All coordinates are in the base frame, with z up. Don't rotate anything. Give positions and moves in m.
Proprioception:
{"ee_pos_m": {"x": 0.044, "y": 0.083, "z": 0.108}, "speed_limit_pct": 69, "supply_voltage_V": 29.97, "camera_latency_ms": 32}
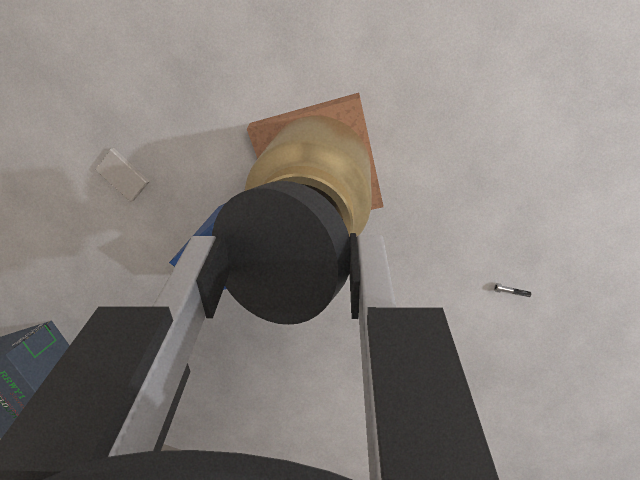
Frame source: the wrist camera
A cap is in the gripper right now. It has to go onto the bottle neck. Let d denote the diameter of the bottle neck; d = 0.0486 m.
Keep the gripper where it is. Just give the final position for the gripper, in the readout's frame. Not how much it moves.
{"x": 0.044, "y": 0.083, "z": 0.108}
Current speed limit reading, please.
69%
